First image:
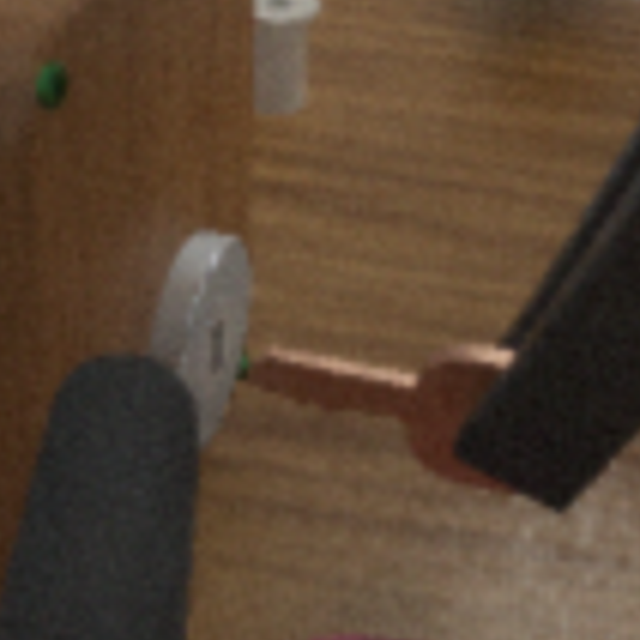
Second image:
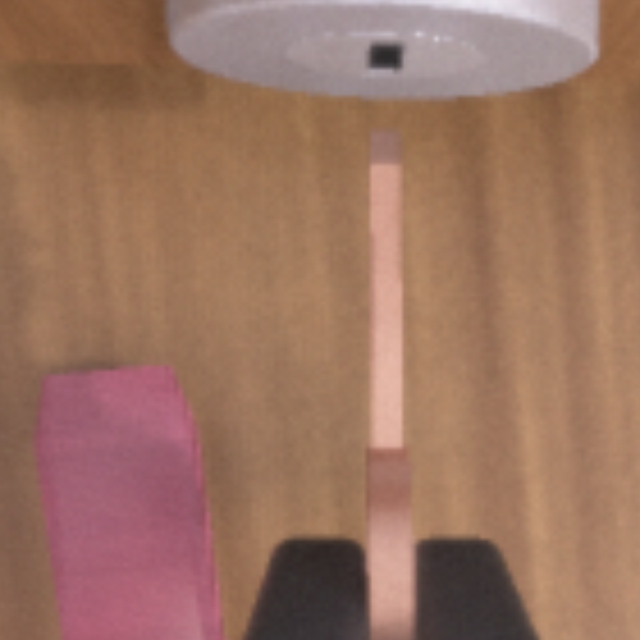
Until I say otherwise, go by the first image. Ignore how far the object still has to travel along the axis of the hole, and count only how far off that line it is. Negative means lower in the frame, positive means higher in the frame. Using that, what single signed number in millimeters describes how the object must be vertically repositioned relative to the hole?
+2.2 mm
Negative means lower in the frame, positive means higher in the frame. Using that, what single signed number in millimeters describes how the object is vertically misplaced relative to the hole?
-2.2 mm
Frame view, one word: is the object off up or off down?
down
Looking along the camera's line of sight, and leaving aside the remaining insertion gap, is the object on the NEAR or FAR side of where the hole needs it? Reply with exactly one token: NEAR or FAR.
FAR
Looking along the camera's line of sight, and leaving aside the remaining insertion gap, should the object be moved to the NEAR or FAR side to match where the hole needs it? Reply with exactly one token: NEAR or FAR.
NEAR
